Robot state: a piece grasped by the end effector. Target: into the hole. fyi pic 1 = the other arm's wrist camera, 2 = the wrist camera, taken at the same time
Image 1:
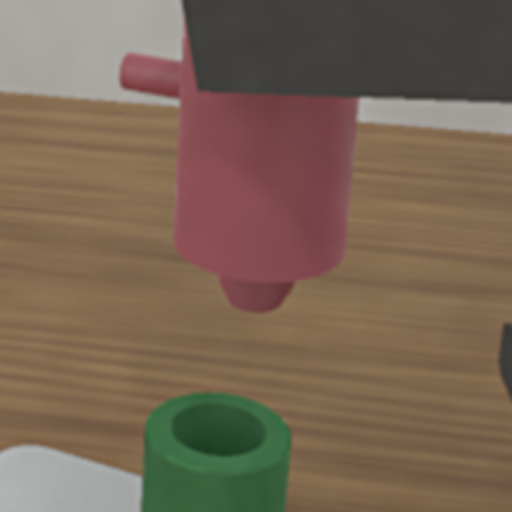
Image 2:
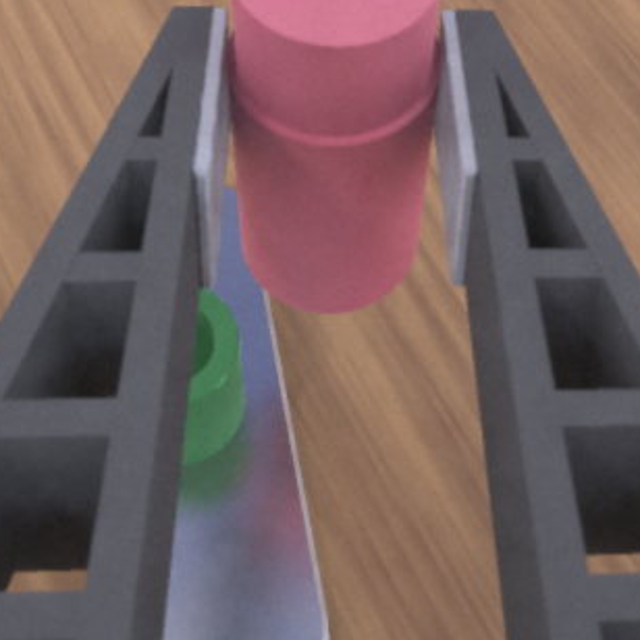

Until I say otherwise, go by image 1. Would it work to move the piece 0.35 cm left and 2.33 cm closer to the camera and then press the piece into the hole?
Yes. It's already straight, so go ahead.
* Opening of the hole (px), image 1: (218, 429)
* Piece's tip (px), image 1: (254, 299)
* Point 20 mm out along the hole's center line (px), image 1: (228, 290)
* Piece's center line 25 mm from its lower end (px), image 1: (266, 136)
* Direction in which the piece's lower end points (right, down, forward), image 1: [-0.02, 0.94, 0.35]
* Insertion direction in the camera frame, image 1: [-0.03, 0.94, 0.35]
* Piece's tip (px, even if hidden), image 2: (329, 264)
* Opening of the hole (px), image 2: (170, 342)
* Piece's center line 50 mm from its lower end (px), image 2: (334, 46)
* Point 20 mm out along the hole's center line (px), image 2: (157, 276)
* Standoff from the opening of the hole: 0.69 cm
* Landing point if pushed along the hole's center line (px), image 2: (328, 286)
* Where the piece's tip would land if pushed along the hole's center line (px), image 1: (251, 343)

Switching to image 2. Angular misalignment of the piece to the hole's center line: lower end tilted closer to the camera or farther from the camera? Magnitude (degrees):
0°
